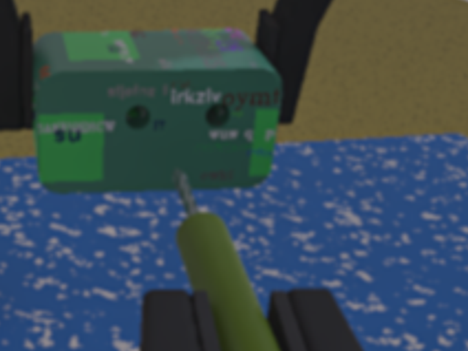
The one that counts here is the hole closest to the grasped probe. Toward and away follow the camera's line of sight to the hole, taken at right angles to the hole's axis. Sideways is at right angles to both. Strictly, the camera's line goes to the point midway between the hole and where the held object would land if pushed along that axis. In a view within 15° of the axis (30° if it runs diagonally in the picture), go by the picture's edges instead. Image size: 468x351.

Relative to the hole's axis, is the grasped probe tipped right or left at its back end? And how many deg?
0.8 degrees left
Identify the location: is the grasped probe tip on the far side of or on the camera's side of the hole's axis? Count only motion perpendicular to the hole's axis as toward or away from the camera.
far side
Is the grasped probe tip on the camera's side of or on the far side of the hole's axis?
far side
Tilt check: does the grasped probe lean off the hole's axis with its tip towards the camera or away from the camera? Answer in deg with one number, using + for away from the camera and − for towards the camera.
-1.3
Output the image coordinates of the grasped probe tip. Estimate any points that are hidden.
[175, 167]
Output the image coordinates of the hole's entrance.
[137, 117]
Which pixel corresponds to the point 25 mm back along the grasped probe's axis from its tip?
[200, 234]
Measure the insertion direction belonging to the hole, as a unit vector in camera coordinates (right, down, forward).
[-0.07, -0.55, 0.83]
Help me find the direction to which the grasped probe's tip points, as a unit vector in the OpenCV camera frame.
[-0.07, -0.57, 0.82]
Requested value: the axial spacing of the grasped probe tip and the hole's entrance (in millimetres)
22
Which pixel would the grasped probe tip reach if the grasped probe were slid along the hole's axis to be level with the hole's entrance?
[157, 124]
